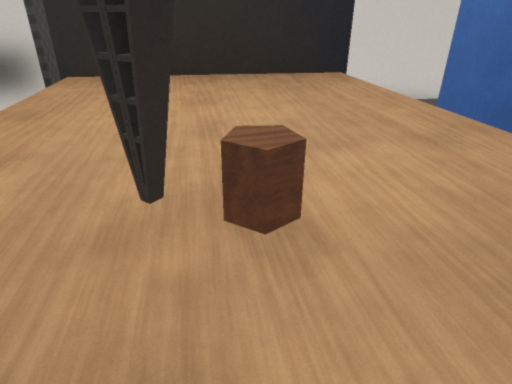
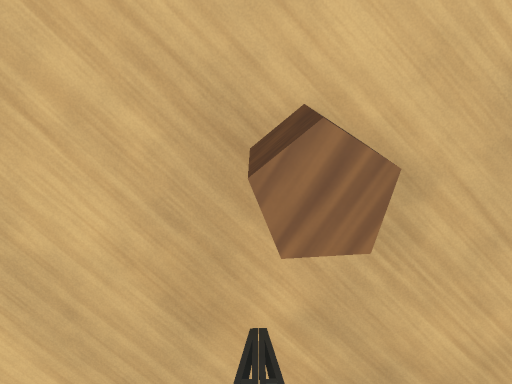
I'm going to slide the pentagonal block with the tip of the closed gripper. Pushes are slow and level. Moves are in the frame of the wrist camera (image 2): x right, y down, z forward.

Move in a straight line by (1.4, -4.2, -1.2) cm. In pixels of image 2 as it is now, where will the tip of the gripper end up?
(303, 219)

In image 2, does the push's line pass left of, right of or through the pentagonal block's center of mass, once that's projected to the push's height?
Through it

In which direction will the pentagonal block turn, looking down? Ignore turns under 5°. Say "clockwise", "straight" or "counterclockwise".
straight

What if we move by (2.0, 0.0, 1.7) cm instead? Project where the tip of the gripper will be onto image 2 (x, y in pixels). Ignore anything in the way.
(310, 321)

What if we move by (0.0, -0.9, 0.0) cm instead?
(258, 311)

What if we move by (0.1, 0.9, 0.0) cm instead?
(260, 362)
